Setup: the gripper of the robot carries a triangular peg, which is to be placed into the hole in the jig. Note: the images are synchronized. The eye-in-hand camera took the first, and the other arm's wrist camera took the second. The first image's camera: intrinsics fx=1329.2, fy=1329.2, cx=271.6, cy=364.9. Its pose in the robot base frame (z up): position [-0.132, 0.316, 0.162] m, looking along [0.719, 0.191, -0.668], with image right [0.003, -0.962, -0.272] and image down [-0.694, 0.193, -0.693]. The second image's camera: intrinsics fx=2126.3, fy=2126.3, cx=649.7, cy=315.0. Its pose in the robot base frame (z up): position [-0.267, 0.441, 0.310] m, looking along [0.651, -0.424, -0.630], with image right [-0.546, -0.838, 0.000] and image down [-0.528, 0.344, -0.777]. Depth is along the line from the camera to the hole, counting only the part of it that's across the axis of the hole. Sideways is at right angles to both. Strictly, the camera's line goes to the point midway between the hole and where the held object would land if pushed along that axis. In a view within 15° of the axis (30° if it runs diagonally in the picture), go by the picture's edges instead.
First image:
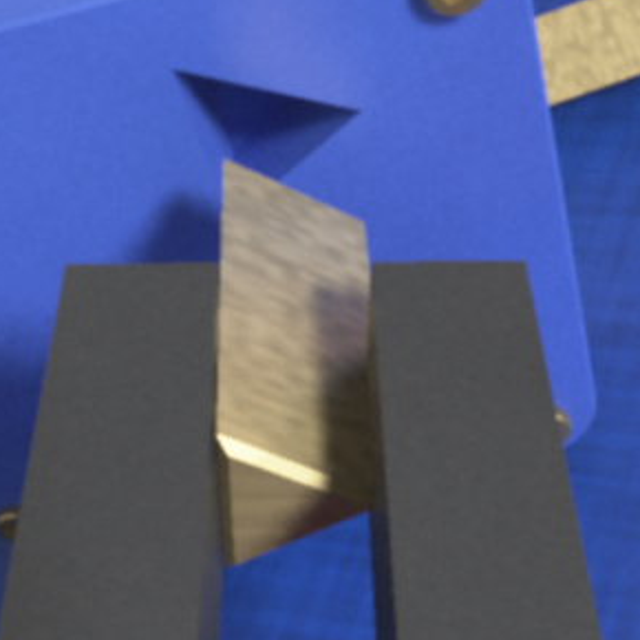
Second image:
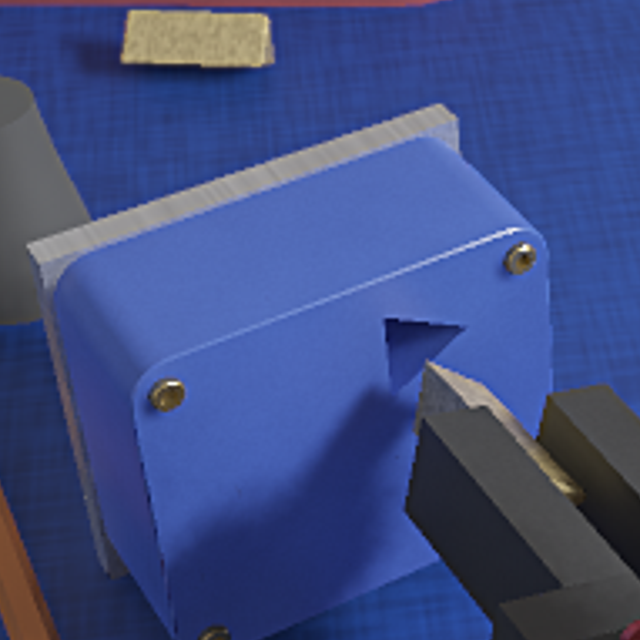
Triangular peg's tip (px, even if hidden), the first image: (272, 219)
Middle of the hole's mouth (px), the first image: (254, 136)
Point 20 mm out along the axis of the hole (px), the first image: (251, 291)
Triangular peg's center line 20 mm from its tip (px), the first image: (276, 383)
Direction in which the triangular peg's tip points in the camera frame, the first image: [-0.01, -0.67, 0.74]
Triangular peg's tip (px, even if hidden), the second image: (438, 390)
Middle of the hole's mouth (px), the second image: (414, 347)
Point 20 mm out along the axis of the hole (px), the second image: (479, 420)
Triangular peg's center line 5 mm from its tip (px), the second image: (454, 407)
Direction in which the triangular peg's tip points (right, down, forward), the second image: [-0.57, -0.50, 0.66]
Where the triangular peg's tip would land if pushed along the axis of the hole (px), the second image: (418, 368)
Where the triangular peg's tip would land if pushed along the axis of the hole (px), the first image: (272, 174)

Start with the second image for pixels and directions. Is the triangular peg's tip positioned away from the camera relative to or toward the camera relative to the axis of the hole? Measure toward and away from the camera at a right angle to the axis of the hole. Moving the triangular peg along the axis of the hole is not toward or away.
Away

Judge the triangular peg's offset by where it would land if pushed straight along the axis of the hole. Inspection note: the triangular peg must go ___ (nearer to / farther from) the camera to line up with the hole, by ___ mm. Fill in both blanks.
Nearer to, 4.0 mm

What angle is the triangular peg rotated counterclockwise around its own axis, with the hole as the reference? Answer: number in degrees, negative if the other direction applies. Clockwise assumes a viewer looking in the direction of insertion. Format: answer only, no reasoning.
-15

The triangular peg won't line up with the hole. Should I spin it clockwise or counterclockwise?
Spin it 15° counterclockwise.

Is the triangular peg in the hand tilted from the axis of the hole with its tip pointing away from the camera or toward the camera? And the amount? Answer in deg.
Away, 1°

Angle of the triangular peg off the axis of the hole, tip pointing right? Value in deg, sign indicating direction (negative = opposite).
-2
